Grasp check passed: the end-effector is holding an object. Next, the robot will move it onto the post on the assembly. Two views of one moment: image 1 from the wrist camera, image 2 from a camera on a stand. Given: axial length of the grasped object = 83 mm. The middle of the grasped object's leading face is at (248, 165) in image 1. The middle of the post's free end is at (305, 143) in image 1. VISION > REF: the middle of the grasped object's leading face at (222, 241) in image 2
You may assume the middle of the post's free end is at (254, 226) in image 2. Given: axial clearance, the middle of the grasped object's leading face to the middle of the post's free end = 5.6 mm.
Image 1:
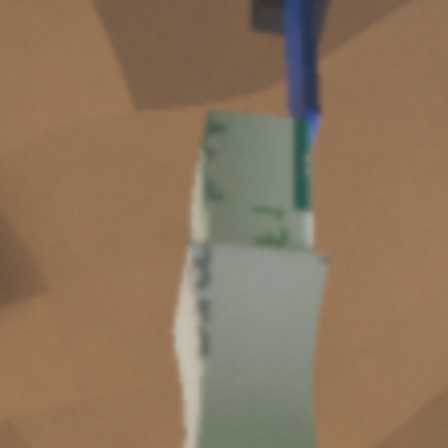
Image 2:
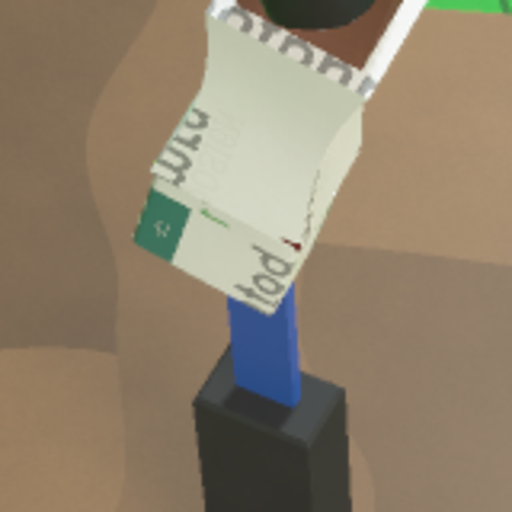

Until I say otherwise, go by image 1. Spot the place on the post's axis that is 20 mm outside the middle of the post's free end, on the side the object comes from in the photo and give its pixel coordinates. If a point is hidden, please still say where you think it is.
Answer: (311, 260)

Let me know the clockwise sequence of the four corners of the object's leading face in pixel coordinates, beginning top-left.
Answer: (207, 106), (311, 118), (284, 219), (190, 208)

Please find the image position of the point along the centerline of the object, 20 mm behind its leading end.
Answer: (247, 322)

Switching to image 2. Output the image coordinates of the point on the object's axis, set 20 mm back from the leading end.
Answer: (262, 143)

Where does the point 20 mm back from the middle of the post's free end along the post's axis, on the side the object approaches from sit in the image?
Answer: (244, 112)

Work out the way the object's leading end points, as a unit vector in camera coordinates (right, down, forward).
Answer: [-0.15, 0.45, 0.88]

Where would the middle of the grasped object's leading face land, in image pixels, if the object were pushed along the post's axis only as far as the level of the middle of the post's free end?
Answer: (225, 272)

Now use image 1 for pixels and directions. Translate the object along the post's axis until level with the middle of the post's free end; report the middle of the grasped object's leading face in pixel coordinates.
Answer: (247, 134)

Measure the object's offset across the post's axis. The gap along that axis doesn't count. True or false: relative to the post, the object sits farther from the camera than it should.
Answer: False

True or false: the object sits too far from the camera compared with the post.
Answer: False

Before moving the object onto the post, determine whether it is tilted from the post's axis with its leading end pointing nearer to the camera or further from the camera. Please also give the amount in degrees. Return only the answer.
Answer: 16° nearer

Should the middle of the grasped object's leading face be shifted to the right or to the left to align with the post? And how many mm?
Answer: 6.6 mm right

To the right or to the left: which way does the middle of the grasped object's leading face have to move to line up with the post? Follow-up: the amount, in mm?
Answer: 6.6 mm right
